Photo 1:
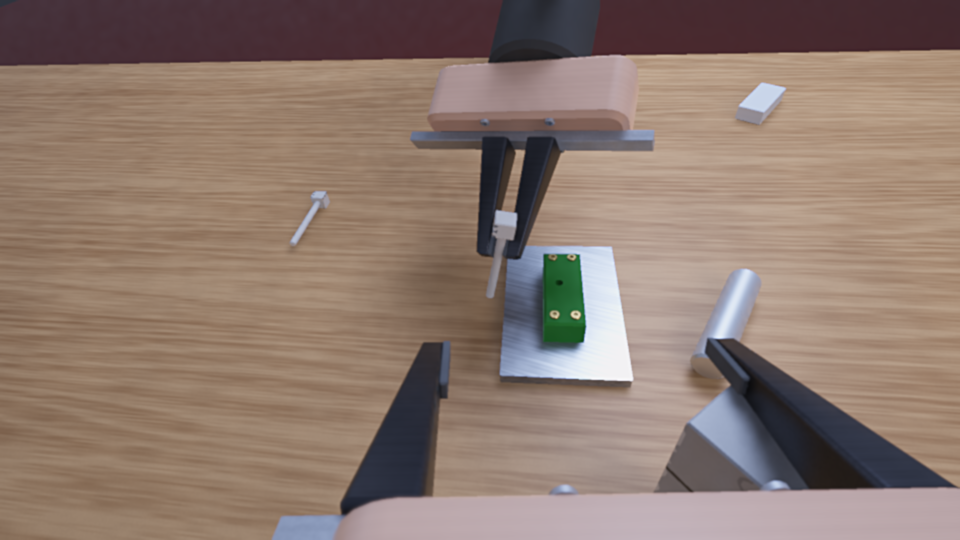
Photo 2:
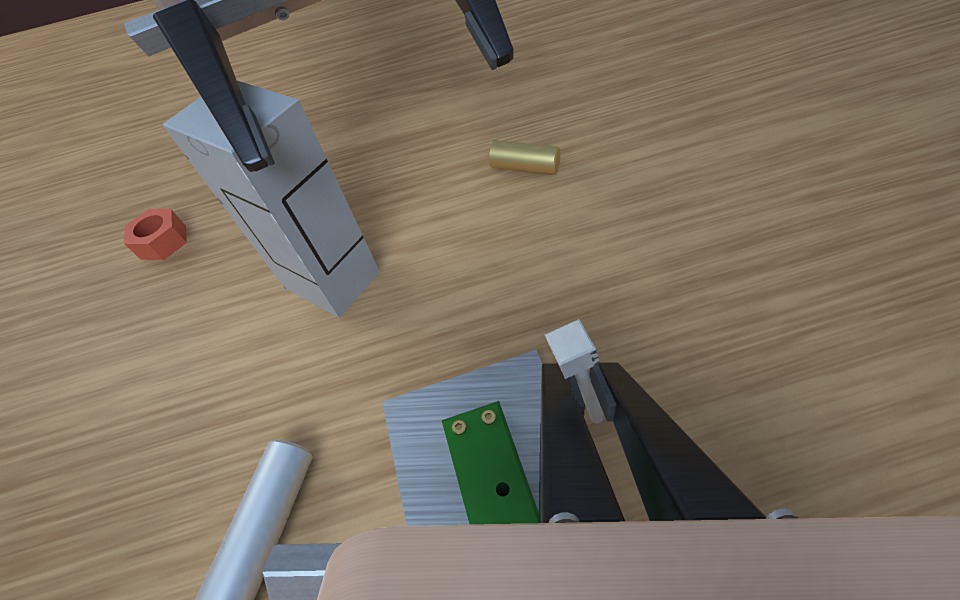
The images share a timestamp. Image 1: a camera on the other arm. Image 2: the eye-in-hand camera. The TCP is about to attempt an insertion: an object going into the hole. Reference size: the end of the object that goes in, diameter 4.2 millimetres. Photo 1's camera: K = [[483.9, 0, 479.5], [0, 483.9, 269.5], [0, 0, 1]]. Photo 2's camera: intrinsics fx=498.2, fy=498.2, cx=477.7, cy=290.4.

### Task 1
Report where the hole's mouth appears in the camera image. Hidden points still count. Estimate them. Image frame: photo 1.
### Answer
(559, 282)

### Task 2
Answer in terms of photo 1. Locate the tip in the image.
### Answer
(489, 295)

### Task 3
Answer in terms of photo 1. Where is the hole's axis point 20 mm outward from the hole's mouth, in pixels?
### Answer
(561, 256)

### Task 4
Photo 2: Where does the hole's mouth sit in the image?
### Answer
(502, 489)

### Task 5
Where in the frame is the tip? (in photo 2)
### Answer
(597, 417)

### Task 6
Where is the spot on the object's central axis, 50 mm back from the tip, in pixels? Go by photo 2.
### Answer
(573, 351)

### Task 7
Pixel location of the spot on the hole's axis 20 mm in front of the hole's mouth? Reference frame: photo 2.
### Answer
(496, 470)

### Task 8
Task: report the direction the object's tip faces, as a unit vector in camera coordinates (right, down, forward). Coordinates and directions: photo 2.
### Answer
[0.31, 0.54, 0.78]

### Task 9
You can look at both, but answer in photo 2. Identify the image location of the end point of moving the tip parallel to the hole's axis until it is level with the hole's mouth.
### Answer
(597, 418)

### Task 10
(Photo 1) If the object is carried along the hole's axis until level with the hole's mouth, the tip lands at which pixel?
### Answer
(489, 296)

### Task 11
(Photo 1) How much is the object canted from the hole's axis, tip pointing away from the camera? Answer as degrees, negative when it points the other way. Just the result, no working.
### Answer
2.1

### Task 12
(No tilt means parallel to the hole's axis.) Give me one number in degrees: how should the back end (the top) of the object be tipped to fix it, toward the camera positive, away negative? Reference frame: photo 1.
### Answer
-2.1°

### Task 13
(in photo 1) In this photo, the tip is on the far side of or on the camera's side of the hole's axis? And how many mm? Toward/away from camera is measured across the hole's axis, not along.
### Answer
camera's side, 11 mm

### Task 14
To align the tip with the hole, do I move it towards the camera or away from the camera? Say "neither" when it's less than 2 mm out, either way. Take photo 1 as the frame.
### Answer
away

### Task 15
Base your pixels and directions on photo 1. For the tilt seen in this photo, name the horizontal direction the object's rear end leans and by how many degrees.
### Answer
Right, 10.5°

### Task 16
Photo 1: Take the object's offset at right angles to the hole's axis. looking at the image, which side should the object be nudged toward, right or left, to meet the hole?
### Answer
right

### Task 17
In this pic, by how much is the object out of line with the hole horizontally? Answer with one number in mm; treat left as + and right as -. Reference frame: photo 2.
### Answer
-32 mm

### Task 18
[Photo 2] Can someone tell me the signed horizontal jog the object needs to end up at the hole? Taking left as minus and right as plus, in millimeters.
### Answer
-32 mm
